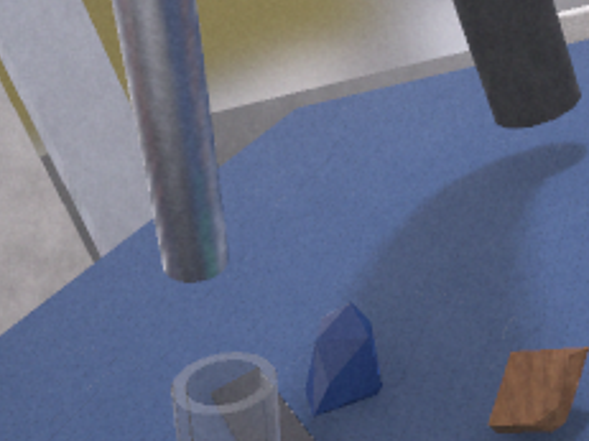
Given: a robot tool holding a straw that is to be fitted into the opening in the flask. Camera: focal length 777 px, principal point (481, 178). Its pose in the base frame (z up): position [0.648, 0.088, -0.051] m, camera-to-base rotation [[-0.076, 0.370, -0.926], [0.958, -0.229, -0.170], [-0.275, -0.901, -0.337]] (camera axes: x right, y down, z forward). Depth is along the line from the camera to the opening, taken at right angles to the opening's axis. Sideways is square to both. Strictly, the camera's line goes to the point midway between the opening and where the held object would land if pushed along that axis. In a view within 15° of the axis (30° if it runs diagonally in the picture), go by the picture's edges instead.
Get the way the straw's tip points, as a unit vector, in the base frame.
[-0.22, -0.37, -0.90]
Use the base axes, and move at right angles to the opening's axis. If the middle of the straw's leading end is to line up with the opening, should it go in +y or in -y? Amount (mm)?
+y, 1.7 mm
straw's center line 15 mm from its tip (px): (176, 135)
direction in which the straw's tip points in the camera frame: [-0.09, 0.82, 0.57]
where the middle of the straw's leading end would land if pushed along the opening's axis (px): (208, 380)
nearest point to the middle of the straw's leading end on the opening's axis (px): (214, 262)
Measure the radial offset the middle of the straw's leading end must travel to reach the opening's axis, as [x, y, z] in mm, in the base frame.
[0.0, 1.7, -0.6]
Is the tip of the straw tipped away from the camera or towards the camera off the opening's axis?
away
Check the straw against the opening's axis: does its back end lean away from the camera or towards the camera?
towards
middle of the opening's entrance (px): (224, 381)
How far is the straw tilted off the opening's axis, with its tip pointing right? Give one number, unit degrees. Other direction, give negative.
+2.3
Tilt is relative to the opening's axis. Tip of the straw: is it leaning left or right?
Right.
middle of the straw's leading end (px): (196, 261)
